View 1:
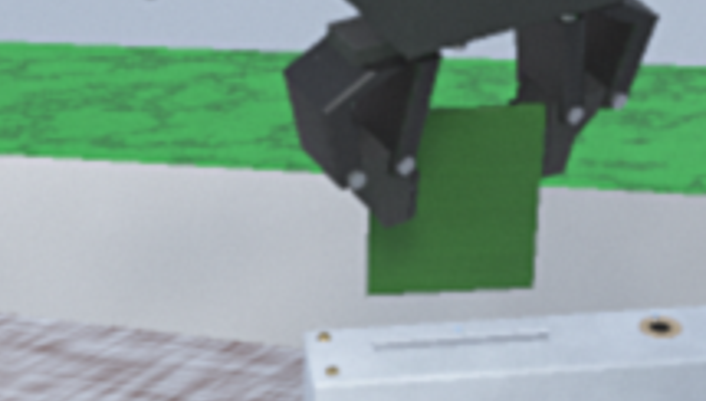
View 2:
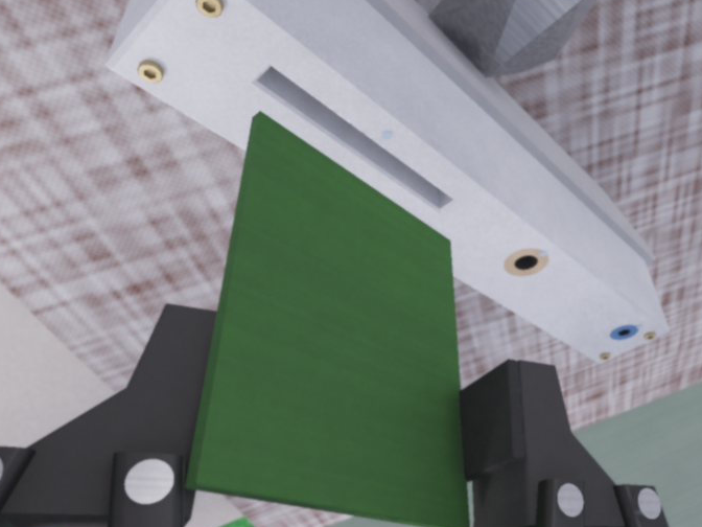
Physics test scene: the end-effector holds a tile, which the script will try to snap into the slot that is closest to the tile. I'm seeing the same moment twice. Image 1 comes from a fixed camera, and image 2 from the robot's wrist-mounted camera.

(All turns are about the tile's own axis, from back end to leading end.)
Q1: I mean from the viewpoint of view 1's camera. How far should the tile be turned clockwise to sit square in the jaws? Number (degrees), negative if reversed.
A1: -25
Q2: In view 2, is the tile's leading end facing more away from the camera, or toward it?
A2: Away
